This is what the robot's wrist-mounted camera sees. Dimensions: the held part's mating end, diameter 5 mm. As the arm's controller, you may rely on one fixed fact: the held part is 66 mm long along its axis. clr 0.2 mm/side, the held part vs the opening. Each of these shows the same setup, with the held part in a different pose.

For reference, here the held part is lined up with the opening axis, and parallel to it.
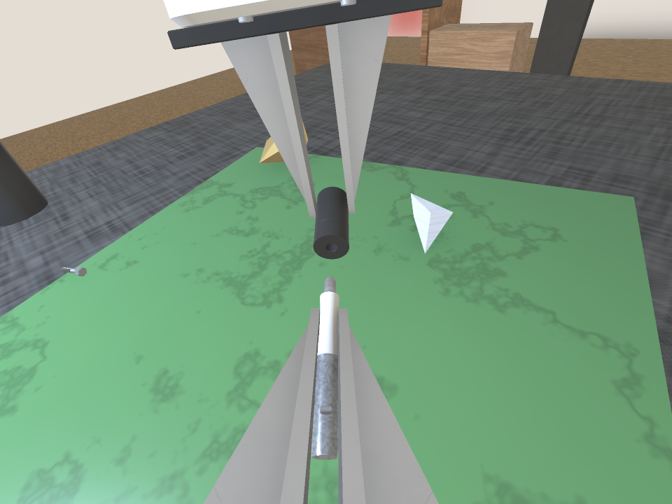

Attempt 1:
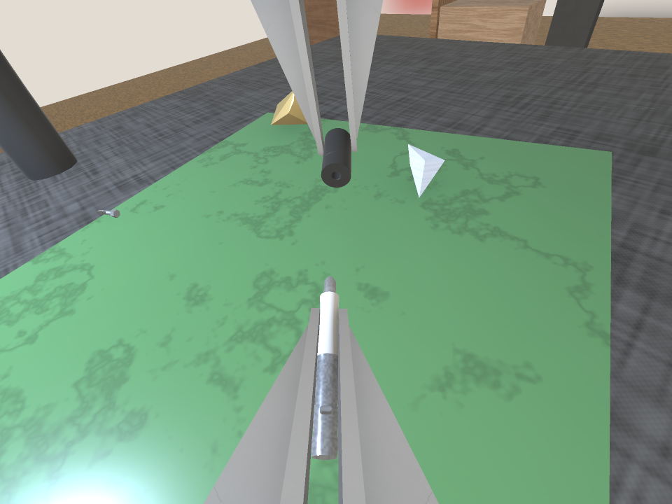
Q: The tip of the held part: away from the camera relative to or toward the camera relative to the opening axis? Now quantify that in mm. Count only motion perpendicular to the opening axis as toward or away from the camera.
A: away, 2.0 mm
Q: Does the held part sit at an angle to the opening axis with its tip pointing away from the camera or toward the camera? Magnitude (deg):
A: away, 3°
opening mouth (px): (336,175)
